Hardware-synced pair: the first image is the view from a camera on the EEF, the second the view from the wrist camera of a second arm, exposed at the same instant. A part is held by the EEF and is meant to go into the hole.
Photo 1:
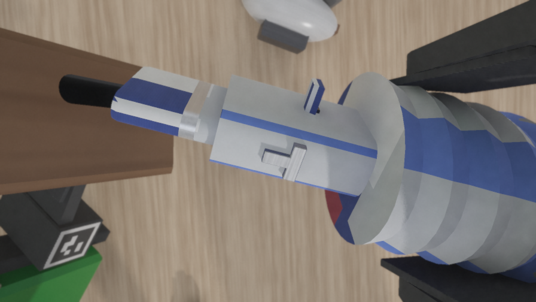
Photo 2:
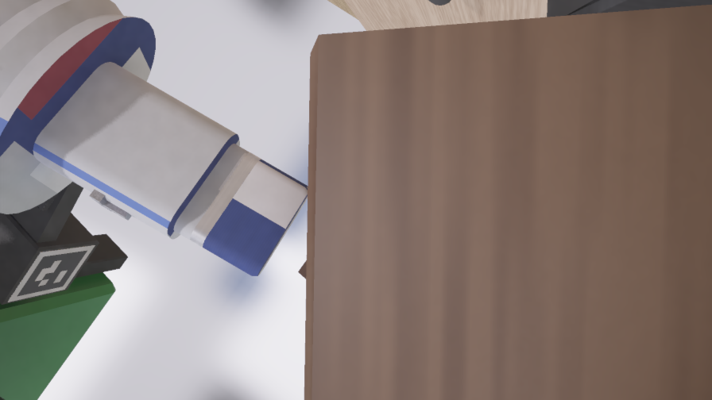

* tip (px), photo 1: (130, 90)
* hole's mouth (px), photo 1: (103, 93)
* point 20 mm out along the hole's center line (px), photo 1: (191, 91)
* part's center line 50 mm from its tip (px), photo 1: (396, 160)
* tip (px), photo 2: (285, 232)
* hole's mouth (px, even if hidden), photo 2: (341, 211)
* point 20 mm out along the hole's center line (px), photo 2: (235, 208)
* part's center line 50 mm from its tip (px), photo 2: (39, 89)
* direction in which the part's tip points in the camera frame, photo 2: [0.87, 0.50, -0.01]
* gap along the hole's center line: 10.2 mm
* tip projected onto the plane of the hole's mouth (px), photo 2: (340, 234)
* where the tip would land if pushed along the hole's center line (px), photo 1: (86, 91)

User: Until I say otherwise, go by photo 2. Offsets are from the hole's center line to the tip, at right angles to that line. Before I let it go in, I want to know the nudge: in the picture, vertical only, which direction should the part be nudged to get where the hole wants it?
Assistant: Up

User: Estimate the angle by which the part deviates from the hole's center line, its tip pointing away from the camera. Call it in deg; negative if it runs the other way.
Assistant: 17.1

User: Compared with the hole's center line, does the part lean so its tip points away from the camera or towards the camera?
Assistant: away

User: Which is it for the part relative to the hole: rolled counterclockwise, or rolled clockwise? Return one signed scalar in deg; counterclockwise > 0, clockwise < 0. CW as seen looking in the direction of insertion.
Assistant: 23.7

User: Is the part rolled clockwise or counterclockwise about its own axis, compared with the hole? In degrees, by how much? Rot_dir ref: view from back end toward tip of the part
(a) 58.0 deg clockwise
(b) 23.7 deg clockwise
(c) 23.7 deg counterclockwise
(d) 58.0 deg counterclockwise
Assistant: c

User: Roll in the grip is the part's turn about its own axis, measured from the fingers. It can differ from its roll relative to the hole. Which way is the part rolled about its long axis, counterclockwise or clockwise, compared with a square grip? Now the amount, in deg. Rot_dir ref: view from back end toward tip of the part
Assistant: counterclockwise, 27.1 deg

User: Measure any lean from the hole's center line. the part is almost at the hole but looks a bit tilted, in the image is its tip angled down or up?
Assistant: its tip is angled down.

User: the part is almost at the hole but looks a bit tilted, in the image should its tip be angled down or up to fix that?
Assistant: its tip should be angled up.

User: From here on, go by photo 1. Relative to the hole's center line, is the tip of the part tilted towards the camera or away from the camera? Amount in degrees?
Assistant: towards, 27.7 deg

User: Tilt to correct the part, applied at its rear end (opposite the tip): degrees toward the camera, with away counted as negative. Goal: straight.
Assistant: 27.7°
